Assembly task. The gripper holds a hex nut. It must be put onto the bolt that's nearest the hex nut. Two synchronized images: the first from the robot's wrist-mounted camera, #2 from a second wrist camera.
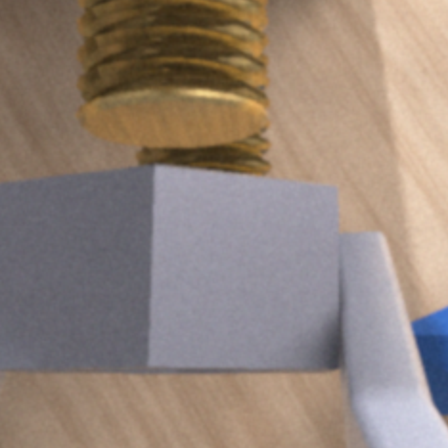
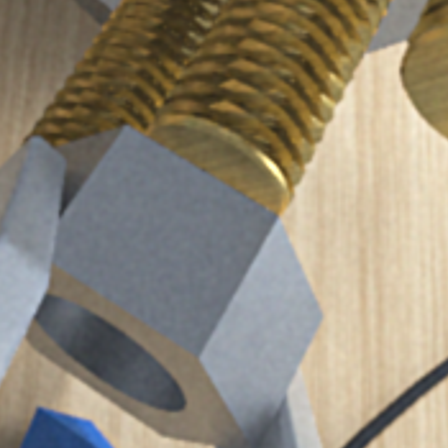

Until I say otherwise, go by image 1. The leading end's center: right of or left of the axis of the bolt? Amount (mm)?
0 mm
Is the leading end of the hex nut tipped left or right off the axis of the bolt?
Right
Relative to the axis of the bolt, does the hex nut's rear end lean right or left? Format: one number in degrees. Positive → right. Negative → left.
-2.1
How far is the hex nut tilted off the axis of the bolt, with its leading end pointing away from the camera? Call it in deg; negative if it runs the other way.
-1.4
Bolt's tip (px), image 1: (174, 126)
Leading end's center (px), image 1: (175, 200)
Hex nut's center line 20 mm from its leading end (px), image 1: (171, 367)
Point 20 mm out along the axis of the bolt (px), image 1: (175, 288)
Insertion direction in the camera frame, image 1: [-0.04, -0.98, 0.22]
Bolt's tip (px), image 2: (212, 174)
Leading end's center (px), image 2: (183, 227)
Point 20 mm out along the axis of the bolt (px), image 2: (146, 292)
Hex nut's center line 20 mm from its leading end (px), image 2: (106, 350)
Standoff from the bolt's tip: 9 mm
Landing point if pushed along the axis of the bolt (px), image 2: (213, 174)
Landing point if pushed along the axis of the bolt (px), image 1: (175, 126)
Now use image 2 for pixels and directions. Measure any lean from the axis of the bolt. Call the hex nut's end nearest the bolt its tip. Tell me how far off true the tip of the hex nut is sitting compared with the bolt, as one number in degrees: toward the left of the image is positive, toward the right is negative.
-2.5°
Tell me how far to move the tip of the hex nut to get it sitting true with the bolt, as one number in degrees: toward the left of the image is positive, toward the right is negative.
2.5°
